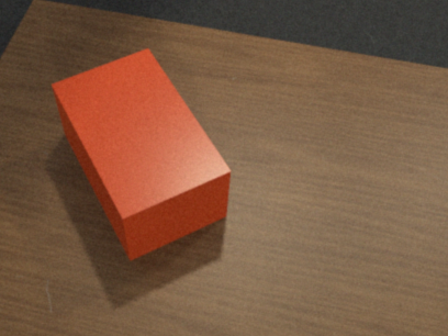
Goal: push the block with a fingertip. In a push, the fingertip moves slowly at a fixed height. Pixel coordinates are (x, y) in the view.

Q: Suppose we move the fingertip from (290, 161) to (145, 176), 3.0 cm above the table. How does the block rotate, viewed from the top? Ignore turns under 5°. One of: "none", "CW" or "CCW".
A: CW
